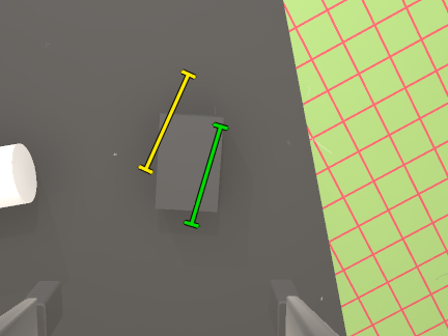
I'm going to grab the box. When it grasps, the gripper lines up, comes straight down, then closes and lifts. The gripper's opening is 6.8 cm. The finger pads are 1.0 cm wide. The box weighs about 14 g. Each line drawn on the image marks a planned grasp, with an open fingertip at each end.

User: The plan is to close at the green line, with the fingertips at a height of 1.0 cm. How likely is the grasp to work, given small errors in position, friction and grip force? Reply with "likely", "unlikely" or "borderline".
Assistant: unlikely
